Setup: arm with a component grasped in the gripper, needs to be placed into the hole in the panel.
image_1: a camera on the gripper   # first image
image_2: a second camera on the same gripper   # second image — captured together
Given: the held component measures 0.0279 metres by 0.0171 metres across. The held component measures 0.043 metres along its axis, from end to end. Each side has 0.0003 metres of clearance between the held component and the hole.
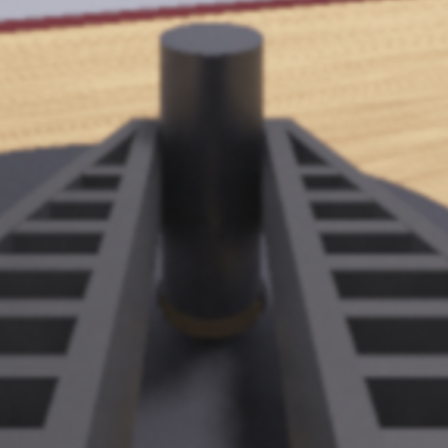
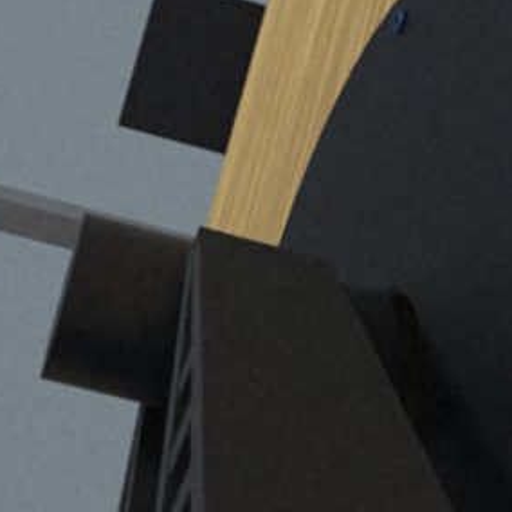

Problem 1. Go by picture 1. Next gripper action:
It's lined up and straight, so slide it straight in.

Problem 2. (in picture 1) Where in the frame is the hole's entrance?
(211, 292)

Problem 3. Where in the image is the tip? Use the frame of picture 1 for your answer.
(211, 280)

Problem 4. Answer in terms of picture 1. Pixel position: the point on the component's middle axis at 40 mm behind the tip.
(211, 51)

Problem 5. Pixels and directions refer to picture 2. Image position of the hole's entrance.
(390, 374)

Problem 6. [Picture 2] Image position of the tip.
(374, 370)

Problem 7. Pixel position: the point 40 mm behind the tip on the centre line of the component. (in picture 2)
(83, 295)

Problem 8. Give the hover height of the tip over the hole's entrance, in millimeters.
2 mm

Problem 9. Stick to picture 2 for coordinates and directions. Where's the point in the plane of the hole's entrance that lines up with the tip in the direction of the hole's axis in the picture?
(389, 374)

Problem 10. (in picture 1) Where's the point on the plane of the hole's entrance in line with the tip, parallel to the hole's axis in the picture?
(211, 292)
